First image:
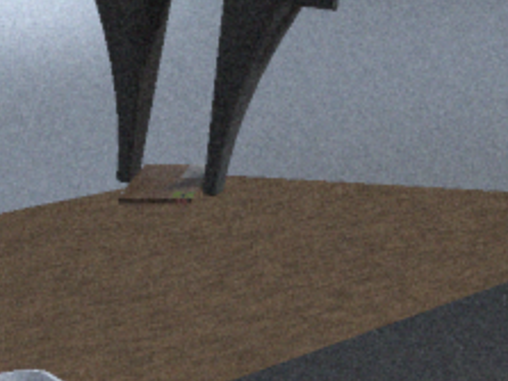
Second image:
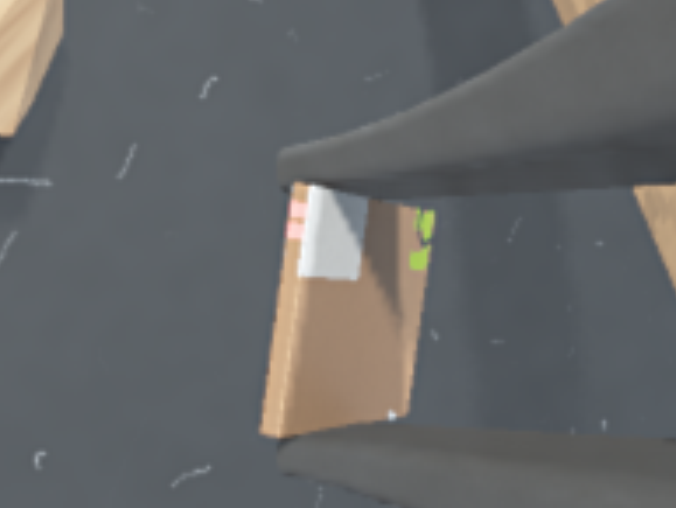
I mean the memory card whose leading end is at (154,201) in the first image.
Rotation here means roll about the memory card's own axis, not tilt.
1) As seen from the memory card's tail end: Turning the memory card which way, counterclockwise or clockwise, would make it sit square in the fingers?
counterclockwise
